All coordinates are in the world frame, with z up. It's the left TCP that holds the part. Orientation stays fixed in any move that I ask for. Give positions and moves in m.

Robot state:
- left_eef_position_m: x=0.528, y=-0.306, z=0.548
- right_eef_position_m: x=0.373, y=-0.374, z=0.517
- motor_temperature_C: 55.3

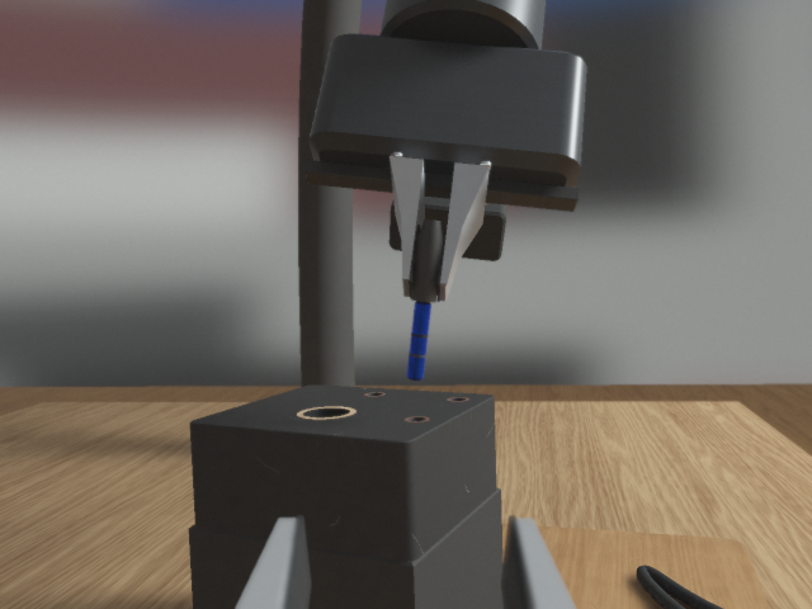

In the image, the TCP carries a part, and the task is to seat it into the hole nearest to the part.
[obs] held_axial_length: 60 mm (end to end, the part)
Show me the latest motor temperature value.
55.3 C
